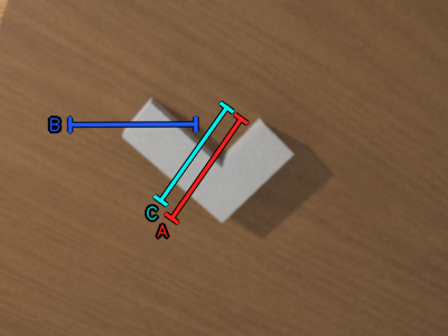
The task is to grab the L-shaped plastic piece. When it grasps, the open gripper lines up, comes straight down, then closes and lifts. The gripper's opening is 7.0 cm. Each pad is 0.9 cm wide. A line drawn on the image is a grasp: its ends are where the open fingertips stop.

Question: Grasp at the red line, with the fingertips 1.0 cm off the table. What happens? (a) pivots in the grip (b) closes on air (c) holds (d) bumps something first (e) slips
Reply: c
